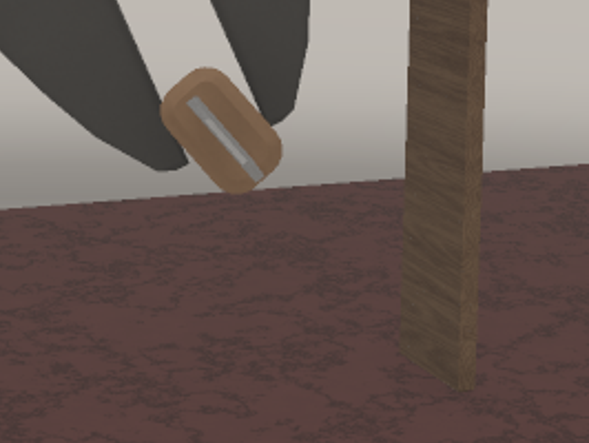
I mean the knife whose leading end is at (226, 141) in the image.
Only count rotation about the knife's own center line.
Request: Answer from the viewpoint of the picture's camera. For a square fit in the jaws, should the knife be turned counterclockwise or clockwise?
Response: clockwise

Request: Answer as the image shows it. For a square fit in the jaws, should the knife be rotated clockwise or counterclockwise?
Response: clockwise

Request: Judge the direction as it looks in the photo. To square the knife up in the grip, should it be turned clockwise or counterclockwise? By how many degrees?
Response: clockwise, 17.0°

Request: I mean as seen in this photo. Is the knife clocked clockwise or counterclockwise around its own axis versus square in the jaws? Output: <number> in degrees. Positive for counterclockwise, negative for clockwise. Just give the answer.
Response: 17.0
